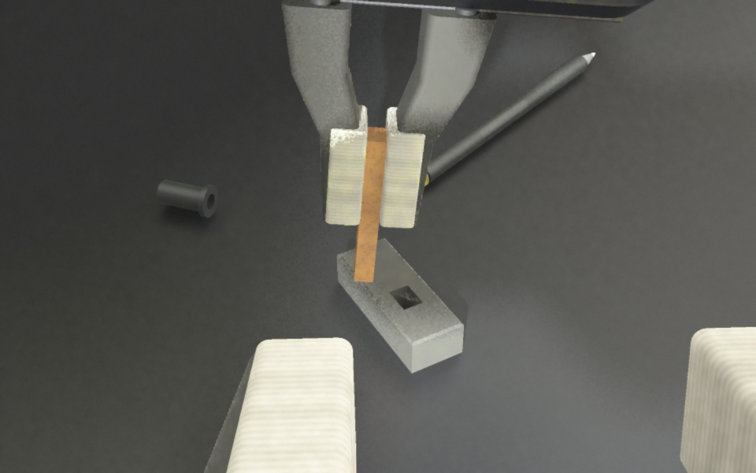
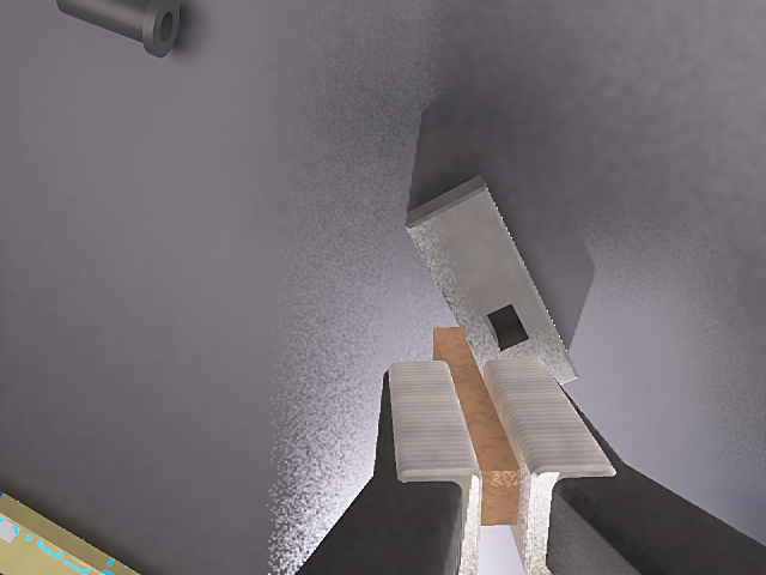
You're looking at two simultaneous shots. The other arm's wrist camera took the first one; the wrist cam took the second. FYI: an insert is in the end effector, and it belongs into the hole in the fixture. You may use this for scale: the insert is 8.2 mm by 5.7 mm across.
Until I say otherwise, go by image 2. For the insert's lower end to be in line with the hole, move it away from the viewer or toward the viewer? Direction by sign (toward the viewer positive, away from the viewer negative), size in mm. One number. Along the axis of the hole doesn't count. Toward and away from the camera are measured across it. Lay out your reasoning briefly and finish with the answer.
Image 2: leading end at x=447, y=346, hole at x=506, y=327
Image 1: leading end at x=363, y=273, hole at x=405, y=297
Let g be the gap along the axis, d the offset away from image 2's camera, and s the offset to the right in image 2
s ≈ -12.7 mm
In image 2 it looks 0.4 mm out along the axis: 0.44 g + 0.89 d + 0.1 s = 0.4
In image 1 it looks 7.0 mm out along the axis: 0.74 g - 0.65 d + 0.17 s = 7.0
Solving: g = 9.8 mm, d = -3.0 mm
=> -3.0

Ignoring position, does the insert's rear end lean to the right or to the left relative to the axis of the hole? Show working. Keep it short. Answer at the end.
Leading end at x=447, y=346
30 mm back along its center line: x=472, y=423
If it were straight, that would be at x=453, y=434
The difference has a component of 20.1 px to the right
At about 6.5 px/mm, that's 20.1 / 6.5 = 3.1 mm
Its rear end leans asin(3.1 / 30) = 6° that way, so its leading end points to the left
=> Right

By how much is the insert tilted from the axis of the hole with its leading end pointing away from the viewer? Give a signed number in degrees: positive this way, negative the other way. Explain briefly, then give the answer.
Leading end at x=447, y=346
30 mm back along its center line: x=472, y=423
If it were straight, that would be at x=453, y=434
The difference has a component of 6.5 px toward the viewer
At about 5.48 px/mm, that's 6.5 / 5.48 = 1.2 mm
Its rear end leans asin(1.2 / 30) = 2° that way, so its leading end points away from the viewer
=> 2

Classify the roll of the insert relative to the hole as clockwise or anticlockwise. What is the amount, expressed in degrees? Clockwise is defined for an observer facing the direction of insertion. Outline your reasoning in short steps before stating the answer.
Across its leading end, its midline runs from x=433, y=346 to x=460, y=345
Matched to the hole, that would run from x=434, y=352 to x=459, y=339
So it's rolled about 28° clockwise
=> 28° clockwise

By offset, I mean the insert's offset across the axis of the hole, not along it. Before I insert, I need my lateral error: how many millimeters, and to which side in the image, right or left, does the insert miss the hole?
12.7 mm, left

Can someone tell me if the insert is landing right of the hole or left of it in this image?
It's landing left of it.
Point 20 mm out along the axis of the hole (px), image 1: x=406, y=247
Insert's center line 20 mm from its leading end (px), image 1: x=368, y=218
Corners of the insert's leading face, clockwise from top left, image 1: x=354, y=265, x=372, y=266, x=372, y=282, x=354, y=281
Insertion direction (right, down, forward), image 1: [0.01, 0.78, 0.62]
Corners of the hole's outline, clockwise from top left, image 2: x=482, y=316, x=511, y=303, x=529, y=338, x=500, y=351
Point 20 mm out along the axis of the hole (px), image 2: x=519, y=374
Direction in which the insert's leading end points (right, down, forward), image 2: [-0.02, -0.32, 0.95]
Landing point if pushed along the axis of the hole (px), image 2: x=445, y=325
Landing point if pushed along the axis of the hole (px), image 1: x=363, y=297

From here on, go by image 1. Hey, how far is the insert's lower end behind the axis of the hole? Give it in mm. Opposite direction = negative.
0.0
